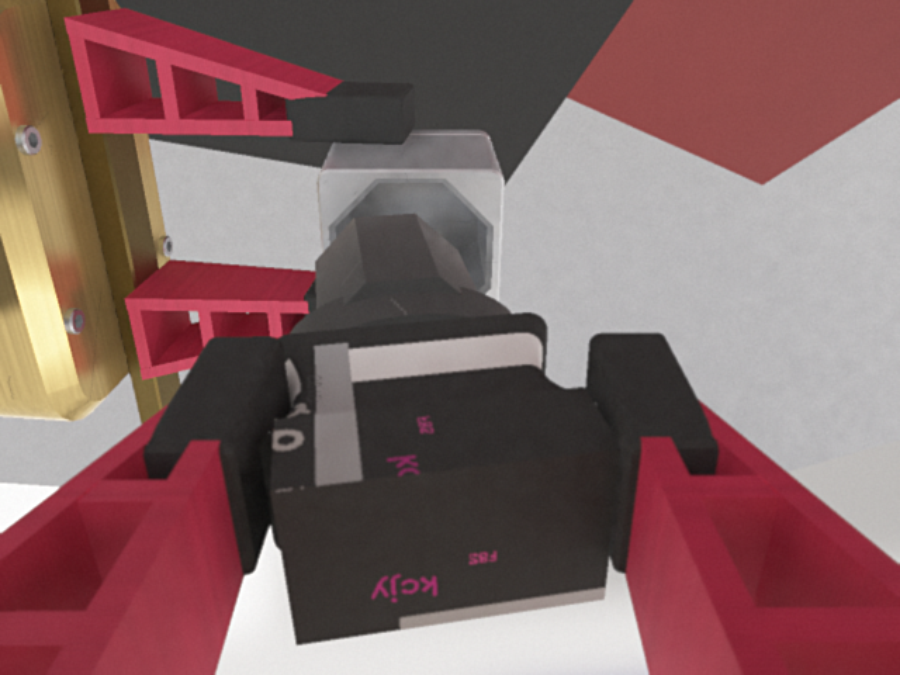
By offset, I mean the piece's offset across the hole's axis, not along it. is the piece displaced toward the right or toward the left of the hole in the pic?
toward the left
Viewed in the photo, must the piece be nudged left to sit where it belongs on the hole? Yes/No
No
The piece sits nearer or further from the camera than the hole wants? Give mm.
Further, 2.3 mm.
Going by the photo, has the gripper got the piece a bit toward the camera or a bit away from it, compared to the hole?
A bit away from the camera, 2.3 mm.
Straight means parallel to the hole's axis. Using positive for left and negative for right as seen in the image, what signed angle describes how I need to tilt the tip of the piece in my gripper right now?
-8°
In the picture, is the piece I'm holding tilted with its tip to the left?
Yes
